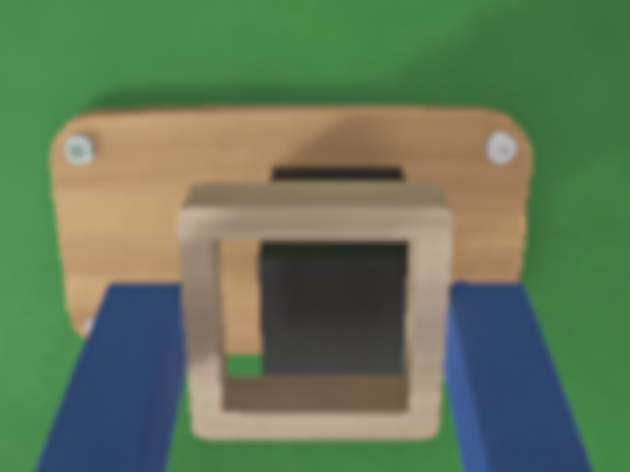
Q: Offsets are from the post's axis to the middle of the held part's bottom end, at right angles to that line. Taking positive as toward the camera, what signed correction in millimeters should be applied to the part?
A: -9.2 mm

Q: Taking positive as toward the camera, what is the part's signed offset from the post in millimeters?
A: +9.2 mm

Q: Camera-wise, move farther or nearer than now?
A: Farther

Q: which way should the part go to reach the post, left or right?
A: right
